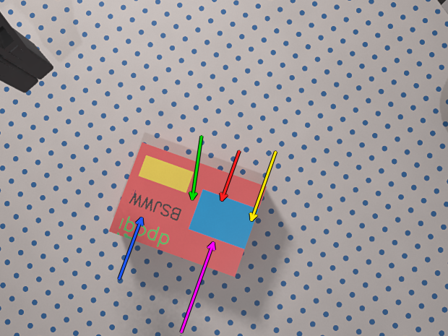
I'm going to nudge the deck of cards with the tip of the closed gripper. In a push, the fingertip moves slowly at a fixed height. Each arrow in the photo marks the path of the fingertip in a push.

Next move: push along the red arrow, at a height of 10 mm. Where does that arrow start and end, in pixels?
From [239, 151] to [221, 199]

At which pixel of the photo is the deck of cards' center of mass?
[190, 208]

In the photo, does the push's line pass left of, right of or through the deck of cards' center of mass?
Right of it

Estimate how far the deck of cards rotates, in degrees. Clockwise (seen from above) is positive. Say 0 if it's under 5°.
25
